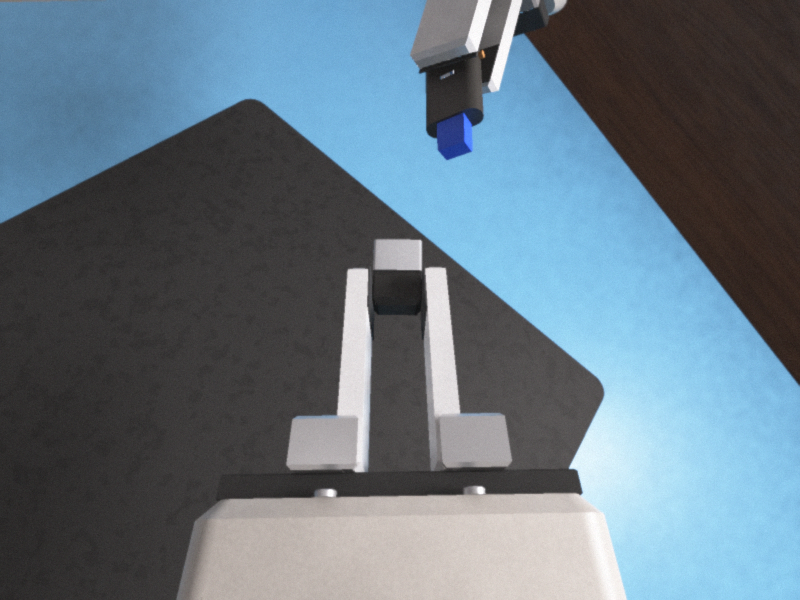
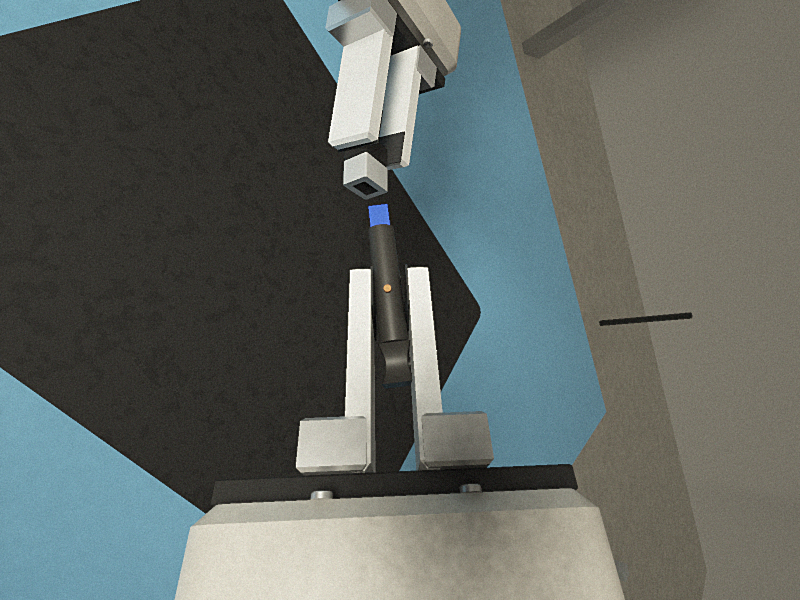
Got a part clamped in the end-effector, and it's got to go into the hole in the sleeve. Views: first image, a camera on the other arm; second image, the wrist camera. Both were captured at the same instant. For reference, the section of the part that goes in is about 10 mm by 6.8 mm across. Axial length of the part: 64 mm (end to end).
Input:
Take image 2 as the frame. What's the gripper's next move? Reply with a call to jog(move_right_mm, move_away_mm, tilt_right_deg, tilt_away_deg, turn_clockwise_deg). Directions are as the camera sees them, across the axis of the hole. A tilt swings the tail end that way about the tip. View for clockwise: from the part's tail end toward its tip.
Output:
jog(-5.5, 28.8, -6, 5, -32)

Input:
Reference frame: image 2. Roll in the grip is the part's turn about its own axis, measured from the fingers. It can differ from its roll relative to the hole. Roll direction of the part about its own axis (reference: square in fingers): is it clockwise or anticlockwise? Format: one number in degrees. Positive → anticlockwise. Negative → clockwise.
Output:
+2
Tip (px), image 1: (455, 151)
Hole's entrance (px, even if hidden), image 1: (397, 249)
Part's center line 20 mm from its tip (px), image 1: (453, 102)
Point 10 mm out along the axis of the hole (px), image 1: (398, 226)
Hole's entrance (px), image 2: (365, 188)
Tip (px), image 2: (378, 211)
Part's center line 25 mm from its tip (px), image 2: (386, 273)
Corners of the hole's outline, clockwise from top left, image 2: (352, 185), (364, 181), (378, 191), (366, 195)
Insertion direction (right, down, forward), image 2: [0.00, -0.97, 0.24]
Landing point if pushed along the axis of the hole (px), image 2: (379, 151)
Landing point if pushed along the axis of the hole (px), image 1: (458, 214)

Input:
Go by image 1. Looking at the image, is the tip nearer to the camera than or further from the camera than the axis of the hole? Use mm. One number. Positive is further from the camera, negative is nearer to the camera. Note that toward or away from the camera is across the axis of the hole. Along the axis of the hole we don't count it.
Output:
-20.7

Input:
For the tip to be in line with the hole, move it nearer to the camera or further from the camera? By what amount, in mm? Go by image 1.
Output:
20.7 mm further
